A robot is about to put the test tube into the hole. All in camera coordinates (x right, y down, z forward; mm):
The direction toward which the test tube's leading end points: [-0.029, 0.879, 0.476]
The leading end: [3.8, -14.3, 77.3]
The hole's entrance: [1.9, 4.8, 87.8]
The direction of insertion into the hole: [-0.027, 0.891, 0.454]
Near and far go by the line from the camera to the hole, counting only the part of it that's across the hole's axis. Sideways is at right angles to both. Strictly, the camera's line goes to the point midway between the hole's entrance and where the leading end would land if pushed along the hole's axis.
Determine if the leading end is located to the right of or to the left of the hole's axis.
right

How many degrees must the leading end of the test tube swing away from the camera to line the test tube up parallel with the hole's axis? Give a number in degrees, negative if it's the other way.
-1.4

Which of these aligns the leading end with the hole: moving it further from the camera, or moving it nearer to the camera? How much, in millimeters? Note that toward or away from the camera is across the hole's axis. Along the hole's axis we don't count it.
0.6 mm further
